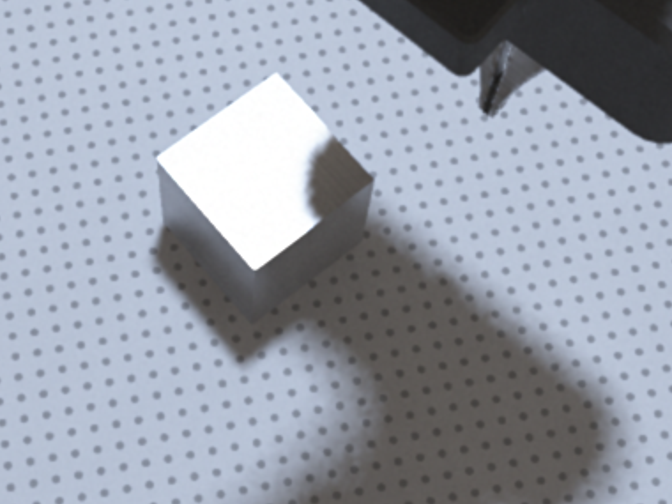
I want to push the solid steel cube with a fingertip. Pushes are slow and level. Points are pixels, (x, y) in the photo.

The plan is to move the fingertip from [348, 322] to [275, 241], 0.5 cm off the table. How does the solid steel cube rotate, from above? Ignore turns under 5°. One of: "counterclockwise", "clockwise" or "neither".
neither
